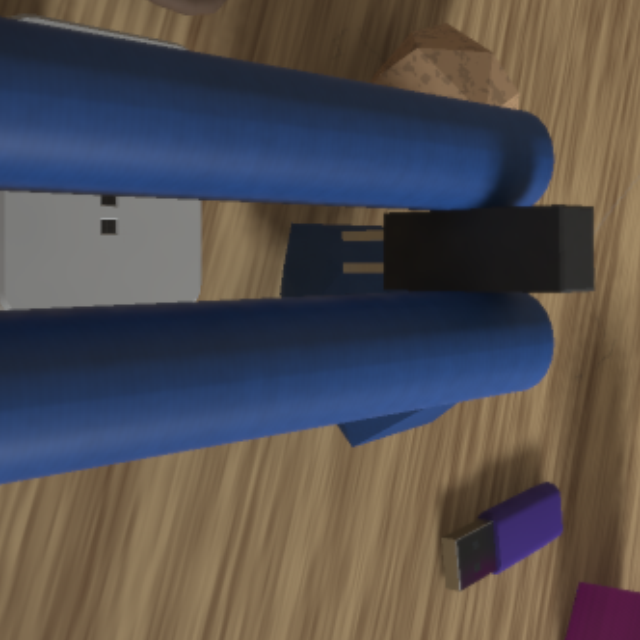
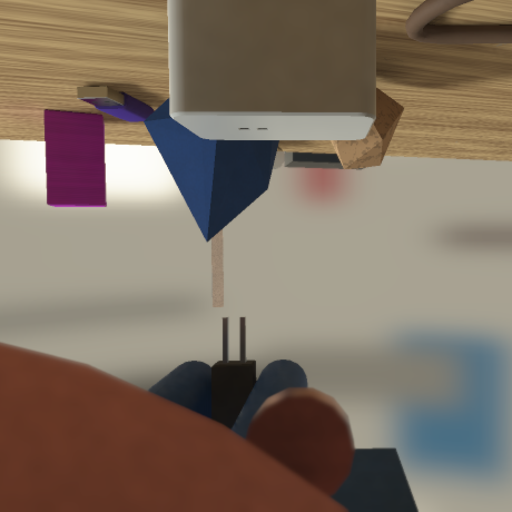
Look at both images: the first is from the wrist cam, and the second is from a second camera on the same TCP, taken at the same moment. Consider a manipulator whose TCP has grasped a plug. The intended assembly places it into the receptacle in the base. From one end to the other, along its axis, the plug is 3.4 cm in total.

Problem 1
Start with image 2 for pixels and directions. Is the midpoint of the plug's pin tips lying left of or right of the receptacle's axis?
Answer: left
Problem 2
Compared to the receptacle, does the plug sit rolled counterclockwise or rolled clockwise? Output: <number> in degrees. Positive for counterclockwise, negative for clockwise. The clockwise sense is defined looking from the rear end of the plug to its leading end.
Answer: 0
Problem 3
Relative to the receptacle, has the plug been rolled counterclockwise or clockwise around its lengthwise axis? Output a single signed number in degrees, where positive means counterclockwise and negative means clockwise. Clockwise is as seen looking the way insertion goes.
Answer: 0
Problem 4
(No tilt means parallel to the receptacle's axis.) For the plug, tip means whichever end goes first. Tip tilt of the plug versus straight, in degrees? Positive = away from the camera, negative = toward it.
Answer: +6°
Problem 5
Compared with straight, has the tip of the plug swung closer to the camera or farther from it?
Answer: farther
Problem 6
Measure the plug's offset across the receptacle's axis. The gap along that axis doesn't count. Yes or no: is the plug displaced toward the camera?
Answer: No
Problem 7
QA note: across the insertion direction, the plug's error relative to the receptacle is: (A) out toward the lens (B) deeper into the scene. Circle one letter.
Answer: B
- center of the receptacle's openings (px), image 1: [109, 212]
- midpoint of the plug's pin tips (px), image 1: [347, 252]
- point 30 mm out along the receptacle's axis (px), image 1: [276, 207]
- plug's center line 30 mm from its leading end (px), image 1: [545, 249]
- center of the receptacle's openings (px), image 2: [253, 129]
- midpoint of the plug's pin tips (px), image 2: [234, 317]
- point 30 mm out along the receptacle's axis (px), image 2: [255, 285]
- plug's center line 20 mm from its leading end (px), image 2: [234, 417]
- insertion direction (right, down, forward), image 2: [0.00, -1.00, -0.05]
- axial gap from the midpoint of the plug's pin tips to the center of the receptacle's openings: 36.9 mm
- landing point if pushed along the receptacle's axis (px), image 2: [231, 132]
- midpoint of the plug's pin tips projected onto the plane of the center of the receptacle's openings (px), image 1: [138, 251]
